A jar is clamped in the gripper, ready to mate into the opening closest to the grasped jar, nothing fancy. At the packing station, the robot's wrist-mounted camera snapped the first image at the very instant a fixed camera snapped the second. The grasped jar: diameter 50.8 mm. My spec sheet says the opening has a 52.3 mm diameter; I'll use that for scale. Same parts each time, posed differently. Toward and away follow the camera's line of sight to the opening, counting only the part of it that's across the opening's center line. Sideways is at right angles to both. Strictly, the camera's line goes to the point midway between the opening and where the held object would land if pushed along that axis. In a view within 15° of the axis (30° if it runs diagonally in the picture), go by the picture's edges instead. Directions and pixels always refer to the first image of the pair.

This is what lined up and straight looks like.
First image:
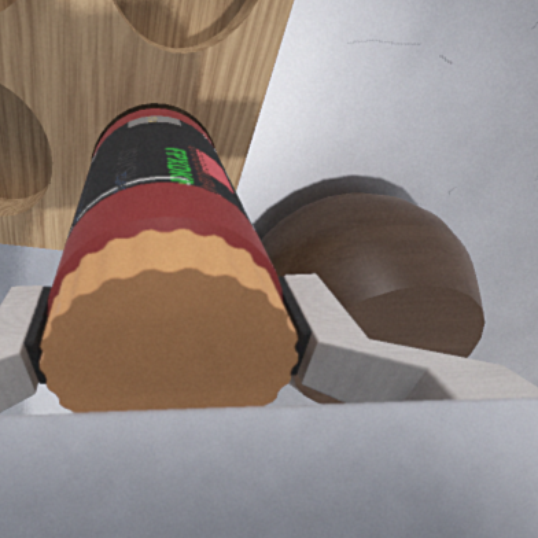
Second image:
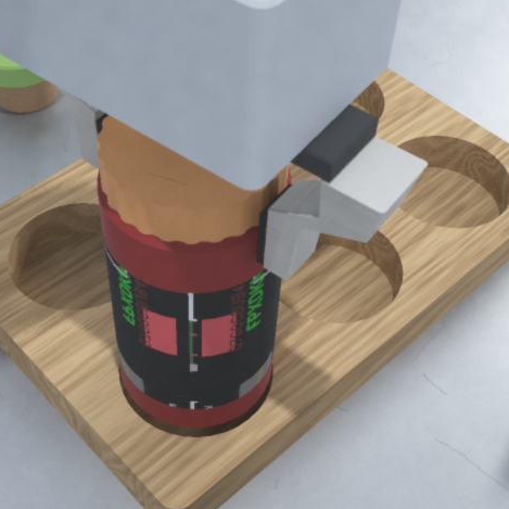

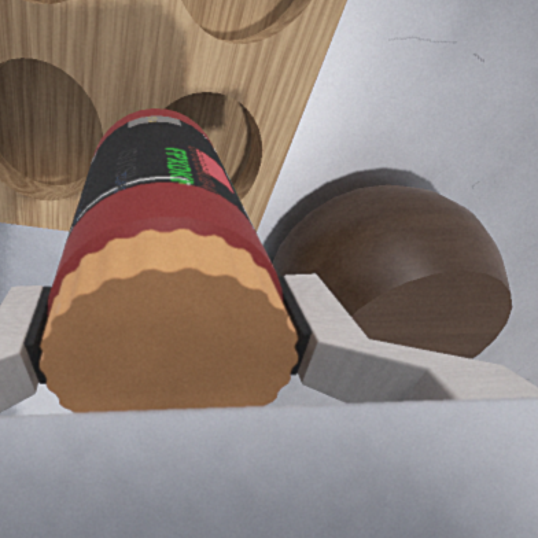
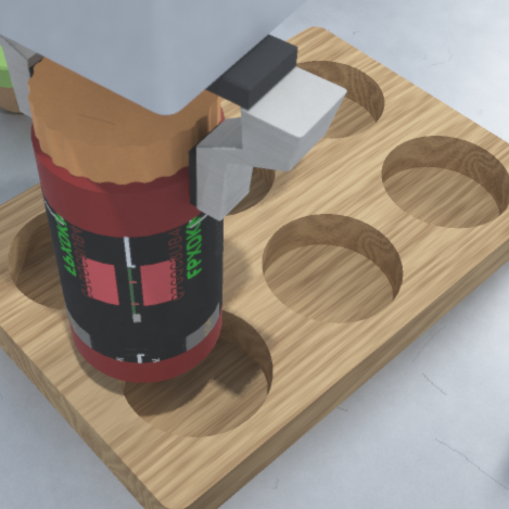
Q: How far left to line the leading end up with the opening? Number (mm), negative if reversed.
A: -19.6
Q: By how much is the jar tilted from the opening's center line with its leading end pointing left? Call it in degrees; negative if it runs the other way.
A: 0

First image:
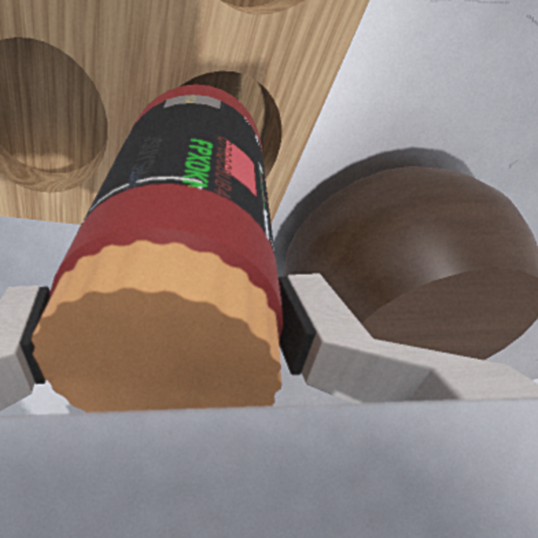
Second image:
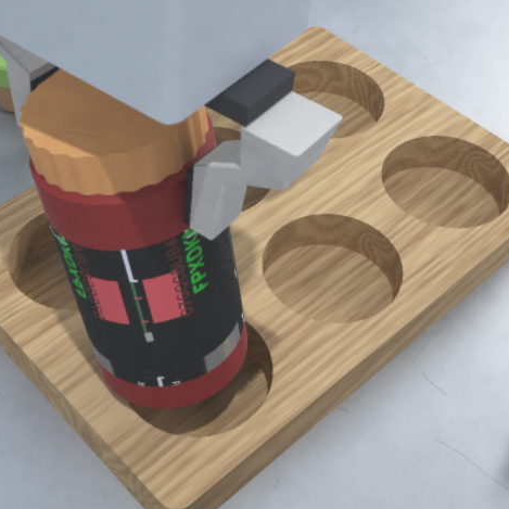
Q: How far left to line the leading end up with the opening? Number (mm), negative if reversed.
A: -8.5
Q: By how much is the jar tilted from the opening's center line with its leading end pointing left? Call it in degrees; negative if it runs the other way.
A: -10

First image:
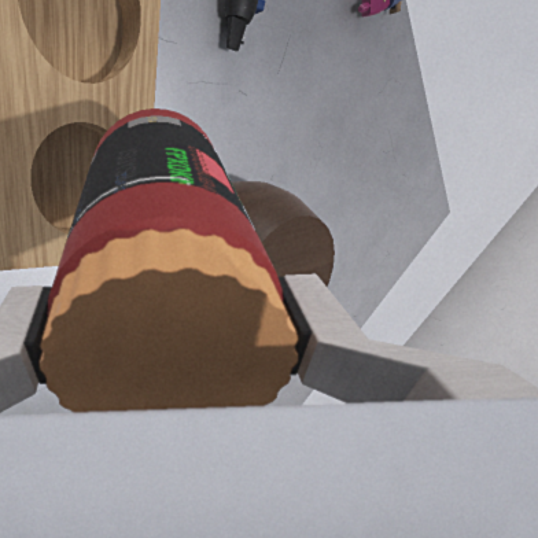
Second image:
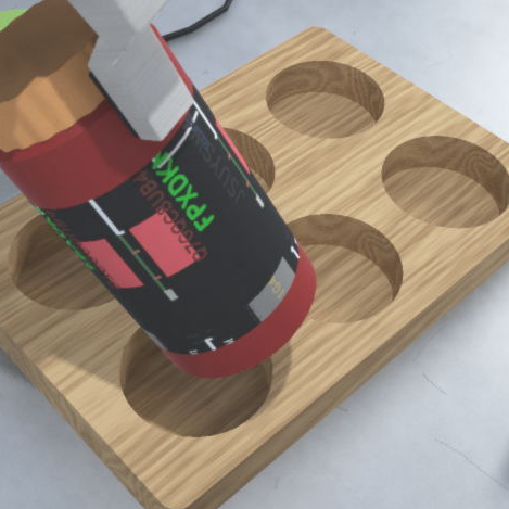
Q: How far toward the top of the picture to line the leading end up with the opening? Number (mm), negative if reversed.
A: -8.1
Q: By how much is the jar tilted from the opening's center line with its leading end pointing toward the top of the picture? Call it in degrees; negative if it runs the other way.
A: 21
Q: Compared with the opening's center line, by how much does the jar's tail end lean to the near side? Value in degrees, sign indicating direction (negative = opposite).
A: 24

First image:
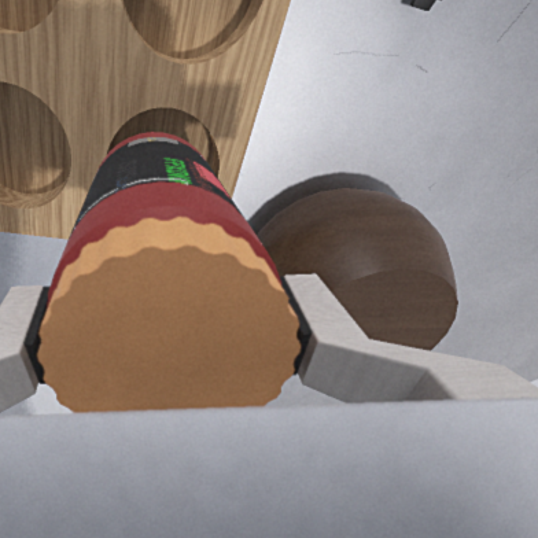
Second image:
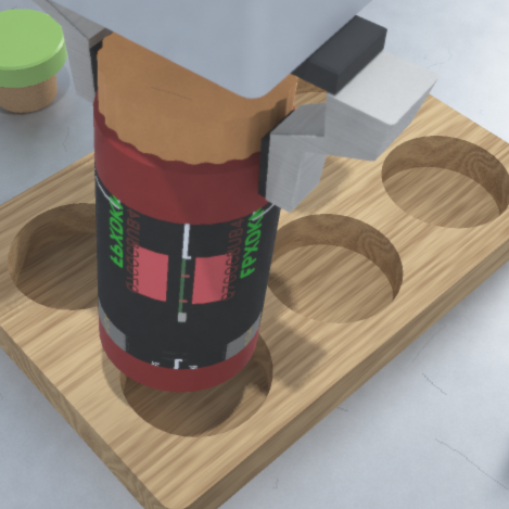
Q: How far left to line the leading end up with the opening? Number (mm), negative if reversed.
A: -4.7
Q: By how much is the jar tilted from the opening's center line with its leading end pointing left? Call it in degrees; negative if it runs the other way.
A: 1
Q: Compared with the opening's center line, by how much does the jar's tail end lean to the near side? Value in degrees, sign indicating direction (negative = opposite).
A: 6
